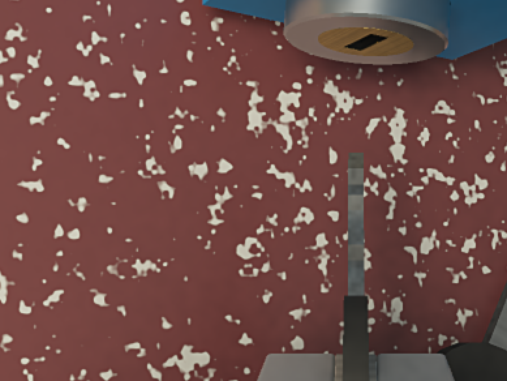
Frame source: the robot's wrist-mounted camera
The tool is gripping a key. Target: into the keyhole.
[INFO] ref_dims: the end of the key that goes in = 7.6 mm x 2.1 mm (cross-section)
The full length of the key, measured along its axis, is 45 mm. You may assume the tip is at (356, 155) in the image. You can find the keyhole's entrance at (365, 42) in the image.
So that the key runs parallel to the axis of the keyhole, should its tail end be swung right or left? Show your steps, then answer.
Tip at (356, 155)
20 mm back along its center line: (356, 296)
If it were straight, that would be at (346, 298)
The difference has a component of 9.4 px right
At about 7.35 px/mm, that's 9.4 / 7.35 = 1.3 mm
Its tail end leans asin(1.3 / 20) = 4° that way, so its tip points left
Final answer: left

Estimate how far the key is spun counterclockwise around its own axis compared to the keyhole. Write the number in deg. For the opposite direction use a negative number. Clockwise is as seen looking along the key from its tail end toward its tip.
28

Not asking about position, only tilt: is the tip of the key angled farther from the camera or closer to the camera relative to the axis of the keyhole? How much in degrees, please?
7 deg farther
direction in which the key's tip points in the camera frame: [0.00, -0.97, 0.26]
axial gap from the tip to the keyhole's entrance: 16.2 mm
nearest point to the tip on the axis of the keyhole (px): (358, 154)
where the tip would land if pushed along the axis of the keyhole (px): (363, 43)
